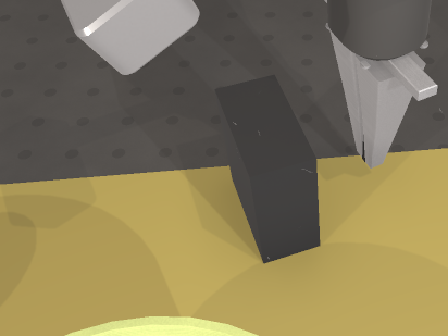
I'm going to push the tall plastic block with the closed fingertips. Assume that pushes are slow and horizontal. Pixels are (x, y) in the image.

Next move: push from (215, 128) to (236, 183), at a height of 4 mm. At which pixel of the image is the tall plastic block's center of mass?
(269, 170)

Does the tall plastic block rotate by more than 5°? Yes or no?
Yes
